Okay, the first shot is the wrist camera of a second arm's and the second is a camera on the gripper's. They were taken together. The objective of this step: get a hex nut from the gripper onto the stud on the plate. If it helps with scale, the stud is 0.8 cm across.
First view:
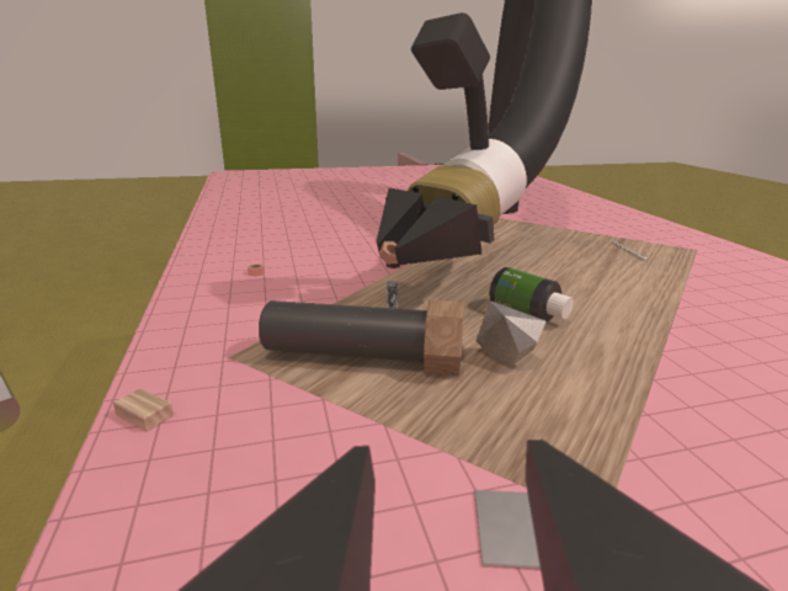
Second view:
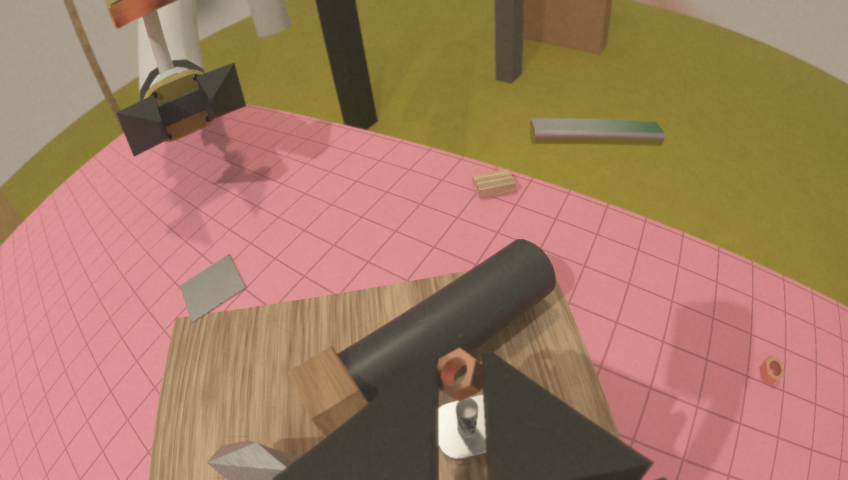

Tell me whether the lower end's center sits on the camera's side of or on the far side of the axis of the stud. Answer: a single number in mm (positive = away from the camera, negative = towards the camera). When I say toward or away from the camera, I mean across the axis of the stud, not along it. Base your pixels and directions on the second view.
3.4

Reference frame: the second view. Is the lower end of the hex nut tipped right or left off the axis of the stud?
Right

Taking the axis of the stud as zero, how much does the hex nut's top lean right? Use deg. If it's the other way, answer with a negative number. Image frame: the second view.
-31
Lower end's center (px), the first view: (388, 256)
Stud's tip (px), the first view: (392, 282)
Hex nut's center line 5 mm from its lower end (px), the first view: (391, 251)
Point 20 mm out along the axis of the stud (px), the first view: (392, 253)
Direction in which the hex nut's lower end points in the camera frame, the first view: [-0.39, 0.65, 0.65]
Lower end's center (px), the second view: (466, 378)
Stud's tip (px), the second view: (466, 407)
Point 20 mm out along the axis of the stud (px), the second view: (467, 387)
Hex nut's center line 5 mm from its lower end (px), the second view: (457, 373)
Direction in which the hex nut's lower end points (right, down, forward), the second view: [0.59, 0.55, 0.59]
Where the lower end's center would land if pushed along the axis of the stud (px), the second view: (466, 398)
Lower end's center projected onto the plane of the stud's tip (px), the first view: (388, 284)

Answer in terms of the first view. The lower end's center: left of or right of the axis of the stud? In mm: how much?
2.2 mm left

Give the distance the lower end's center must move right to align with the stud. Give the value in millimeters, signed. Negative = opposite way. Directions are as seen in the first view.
2.2

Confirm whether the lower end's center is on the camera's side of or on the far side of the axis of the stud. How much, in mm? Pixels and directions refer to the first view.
2.6 mm to the camera's side
